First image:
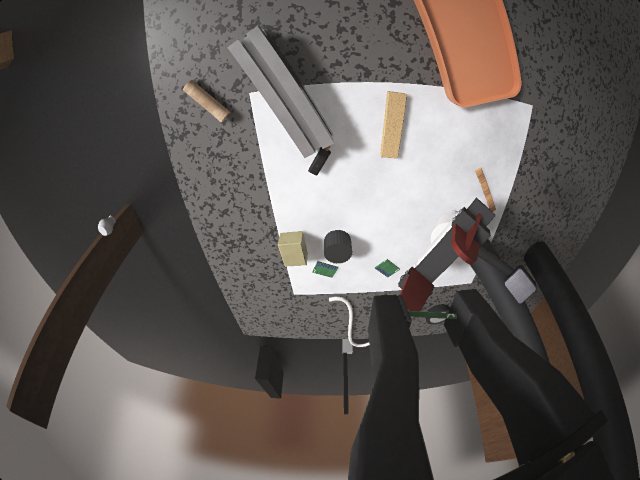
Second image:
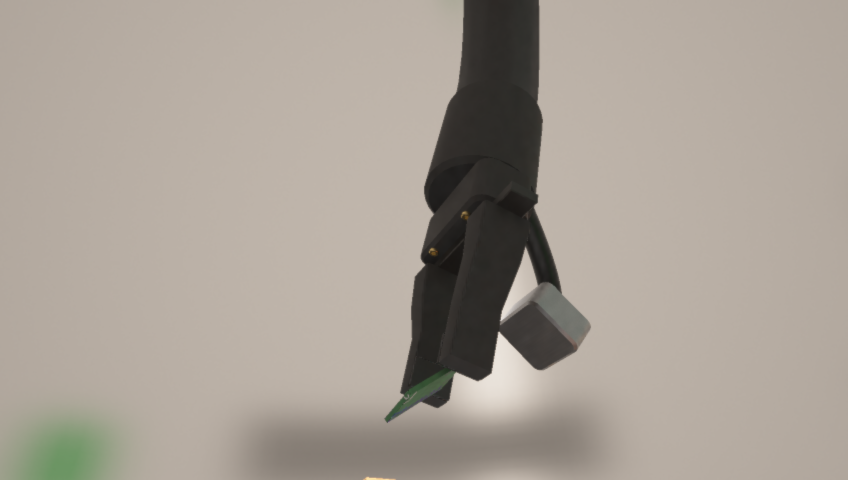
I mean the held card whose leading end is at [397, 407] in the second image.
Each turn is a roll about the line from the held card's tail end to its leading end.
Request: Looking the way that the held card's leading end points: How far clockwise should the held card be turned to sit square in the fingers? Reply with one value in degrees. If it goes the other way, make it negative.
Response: -7.9

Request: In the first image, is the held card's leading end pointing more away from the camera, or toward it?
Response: away
